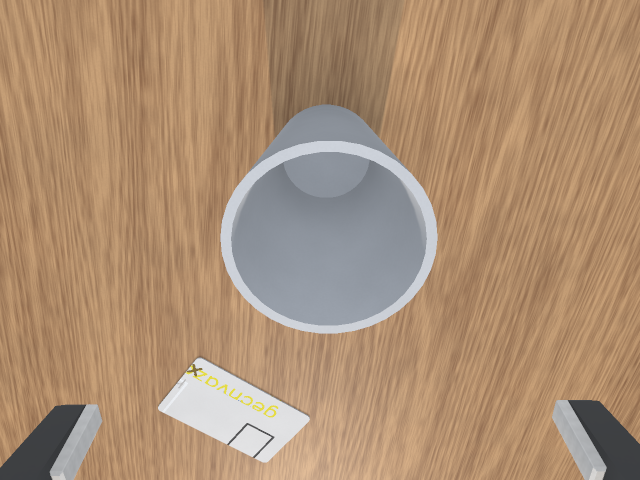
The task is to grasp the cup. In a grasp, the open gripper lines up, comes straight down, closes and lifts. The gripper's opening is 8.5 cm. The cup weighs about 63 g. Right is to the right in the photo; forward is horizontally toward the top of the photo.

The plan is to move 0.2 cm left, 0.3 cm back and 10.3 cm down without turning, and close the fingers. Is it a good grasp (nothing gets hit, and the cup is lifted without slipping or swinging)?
Yes

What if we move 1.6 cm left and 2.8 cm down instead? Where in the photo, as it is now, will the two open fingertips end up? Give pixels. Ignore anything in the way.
(77, 323) and (436, 319)

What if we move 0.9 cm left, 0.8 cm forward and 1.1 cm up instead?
(12, 428) and (536, 424)
